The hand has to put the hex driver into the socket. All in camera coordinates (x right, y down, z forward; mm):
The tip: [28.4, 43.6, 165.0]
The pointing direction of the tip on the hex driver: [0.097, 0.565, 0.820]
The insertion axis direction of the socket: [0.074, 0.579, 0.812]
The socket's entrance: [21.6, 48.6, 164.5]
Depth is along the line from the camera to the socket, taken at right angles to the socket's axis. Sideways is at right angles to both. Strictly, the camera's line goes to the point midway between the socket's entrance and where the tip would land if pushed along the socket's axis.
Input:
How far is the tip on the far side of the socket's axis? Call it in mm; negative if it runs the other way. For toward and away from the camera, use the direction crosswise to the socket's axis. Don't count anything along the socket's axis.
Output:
5.8
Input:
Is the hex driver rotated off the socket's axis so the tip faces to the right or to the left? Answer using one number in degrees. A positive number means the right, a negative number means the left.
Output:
1
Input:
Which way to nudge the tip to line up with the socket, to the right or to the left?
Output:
Left
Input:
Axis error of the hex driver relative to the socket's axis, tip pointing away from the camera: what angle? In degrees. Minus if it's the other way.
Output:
1
